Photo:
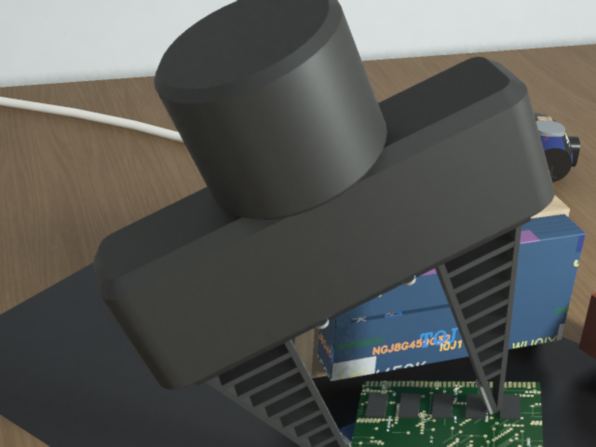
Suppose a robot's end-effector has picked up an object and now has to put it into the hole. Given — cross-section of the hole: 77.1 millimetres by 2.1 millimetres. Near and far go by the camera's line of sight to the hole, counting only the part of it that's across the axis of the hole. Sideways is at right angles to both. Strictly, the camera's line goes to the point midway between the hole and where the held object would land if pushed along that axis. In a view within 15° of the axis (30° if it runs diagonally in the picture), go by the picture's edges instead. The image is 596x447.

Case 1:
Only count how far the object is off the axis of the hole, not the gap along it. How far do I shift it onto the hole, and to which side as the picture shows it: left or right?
12 mm to the right
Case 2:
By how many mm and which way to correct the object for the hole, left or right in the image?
12 mm right
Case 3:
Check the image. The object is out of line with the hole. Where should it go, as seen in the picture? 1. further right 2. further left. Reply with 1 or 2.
1
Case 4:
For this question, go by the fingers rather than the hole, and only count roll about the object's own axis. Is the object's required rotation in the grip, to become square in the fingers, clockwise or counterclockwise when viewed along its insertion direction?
Counterclockwise
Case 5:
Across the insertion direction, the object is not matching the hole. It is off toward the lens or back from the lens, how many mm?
Back from the lens, 17 mm.
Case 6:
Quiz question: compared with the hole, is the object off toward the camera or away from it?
Away from it
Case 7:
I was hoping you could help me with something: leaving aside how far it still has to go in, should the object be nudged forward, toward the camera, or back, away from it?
forward
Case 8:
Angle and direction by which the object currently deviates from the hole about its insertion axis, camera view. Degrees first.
10.4° counterclockwise
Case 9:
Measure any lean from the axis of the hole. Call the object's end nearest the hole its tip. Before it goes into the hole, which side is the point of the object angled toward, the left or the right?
It's angled toward the right.
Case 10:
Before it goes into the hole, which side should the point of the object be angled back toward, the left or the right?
It should be angled back toward the left.
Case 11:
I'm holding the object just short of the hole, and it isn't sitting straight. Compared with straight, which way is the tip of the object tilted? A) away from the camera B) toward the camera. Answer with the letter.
A
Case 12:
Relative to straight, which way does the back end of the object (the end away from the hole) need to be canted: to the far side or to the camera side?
Far side
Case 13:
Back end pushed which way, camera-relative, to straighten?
Away from the camera.
